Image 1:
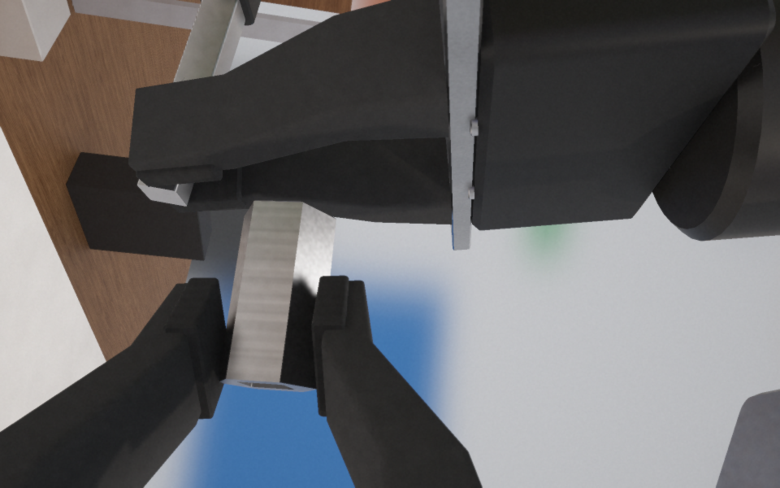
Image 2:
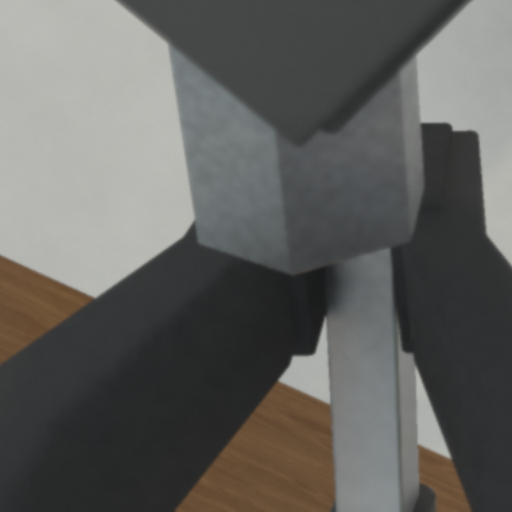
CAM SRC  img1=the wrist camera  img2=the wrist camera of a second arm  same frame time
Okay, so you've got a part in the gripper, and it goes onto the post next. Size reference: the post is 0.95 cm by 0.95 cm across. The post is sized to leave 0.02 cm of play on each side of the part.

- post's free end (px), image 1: (162, 195)
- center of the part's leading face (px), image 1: (290, 216)
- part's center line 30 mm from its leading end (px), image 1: (272, 346)
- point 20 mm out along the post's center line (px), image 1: (136, 274)
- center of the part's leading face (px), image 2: (317, 216)
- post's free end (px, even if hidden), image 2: (363, 127)
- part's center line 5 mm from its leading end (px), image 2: (312, 168)
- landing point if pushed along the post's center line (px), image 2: (318, 228)
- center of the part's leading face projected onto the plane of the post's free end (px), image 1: (291, 211)

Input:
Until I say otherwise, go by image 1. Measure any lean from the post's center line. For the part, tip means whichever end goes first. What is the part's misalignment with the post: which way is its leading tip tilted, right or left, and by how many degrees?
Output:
Left, 6 degrees

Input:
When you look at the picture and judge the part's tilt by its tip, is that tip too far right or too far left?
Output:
The tip is too far left.

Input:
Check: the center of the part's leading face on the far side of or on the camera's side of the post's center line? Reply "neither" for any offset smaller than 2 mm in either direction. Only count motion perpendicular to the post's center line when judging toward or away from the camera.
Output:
camera's side

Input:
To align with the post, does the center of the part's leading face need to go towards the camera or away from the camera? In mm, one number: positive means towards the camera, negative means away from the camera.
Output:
-16

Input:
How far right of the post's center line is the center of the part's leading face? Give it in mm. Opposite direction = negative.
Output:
29

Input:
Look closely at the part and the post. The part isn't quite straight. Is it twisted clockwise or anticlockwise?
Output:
anticlockwise

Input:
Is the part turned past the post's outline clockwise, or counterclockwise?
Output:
counterclockwise

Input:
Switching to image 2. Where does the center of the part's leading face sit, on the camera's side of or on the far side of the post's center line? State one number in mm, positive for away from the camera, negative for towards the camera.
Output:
-33
